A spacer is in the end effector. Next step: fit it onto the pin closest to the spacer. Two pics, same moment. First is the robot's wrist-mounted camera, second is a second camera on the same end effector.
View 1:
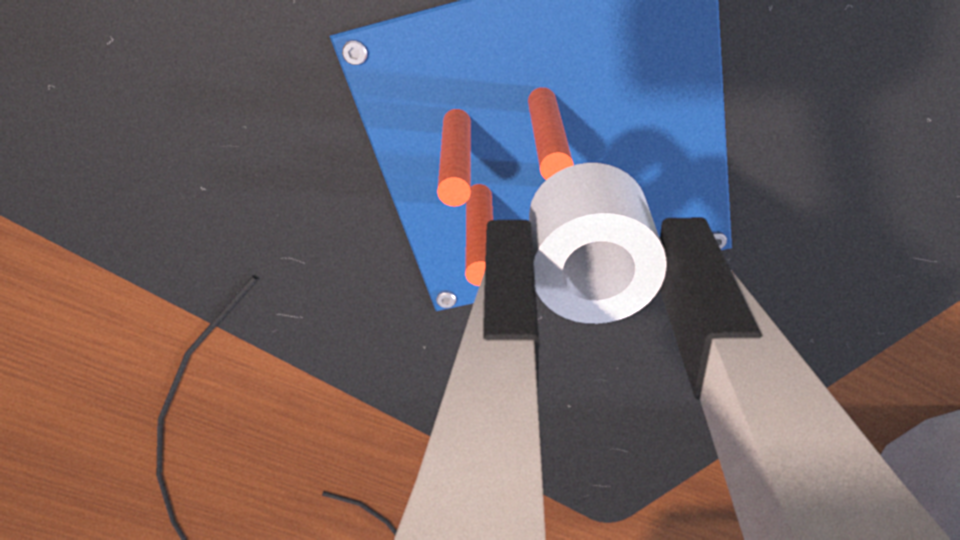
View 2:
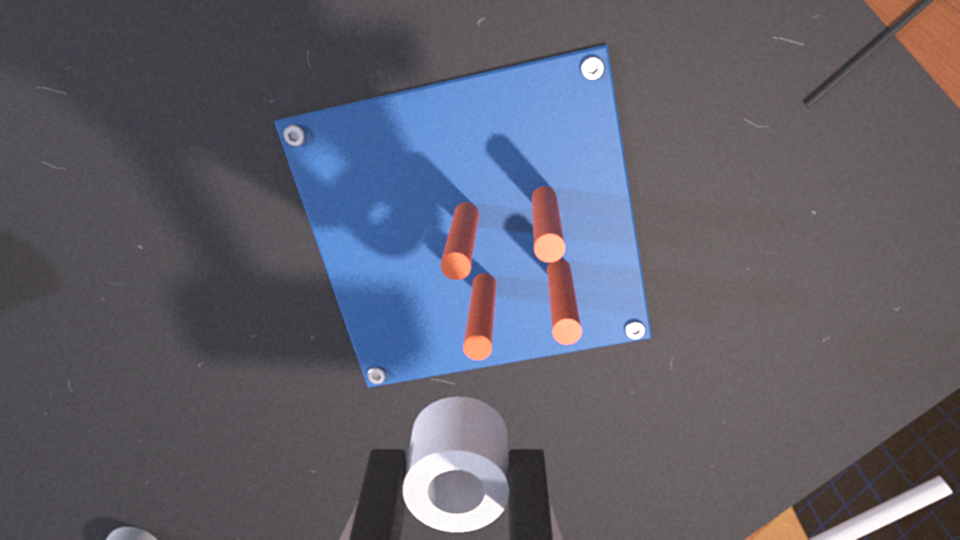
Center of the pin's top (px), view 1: (556, 167)
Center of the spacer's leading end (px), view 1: (587, 215)
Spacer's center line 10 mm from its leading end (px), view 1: (592, 242)
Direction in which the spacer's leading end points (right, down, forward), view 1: [0.01, -0.56, 0.83]
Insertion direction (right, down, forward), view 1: [-0.03, -0.58, 0.81]
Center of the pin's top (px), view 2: (477, 347)
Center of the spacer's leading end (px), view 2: (459, 435)
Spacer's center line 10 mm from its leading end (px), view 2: (458, 462)
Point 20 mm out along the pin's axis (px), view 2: (473, 387)
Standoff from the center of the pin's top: 3.2 cm
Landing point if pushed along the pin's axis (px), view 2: (468, 365)
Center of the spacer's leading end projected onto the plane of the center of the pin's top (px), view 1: (568, 145)
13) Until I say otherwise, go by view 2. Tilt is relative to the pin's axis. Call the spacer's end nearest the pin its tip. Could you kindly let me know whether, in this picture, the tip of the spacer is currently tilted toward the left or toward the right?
The tip is tilted toward the left.
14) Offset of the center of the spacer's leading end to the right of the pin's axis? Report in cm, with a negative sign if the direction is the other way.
-0.2
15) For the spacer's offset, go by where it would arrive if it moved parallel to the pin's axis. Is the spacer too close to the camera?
No.
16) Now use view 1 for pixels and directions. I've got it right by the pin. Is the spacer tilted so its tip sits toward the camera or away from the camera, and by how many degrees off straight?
Tip away from the camera, 2°
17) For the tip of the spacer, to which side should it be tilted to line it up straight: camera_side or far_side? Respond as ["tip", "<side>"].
["tip", "camera_side"]
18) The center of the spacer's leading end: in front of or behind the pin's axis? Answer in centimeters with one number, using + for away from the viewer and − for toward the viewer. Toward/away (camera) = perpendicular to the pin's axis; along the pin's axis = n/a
-0.5
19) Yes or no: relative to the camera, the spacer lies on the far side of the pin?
No
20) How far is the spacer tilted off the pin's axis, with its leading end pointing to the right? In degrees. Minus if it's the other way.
+2
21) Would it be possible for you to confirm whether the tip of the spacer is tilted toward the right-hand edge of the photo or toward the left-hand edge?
It is tilted toward the right-hand edge.
